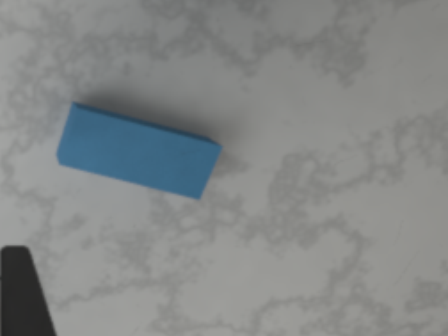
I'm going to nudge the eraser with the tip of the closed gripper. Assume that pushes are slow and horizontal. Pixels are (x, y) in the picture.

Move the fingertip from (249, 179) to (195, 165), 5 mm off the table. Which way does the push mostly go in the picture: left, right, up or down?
left

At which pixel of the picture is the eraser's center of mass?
(135, 150)

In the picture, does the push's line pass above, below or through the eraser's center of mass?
Through it

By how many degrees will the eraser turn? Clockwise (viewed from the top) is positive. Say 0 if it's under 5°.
0
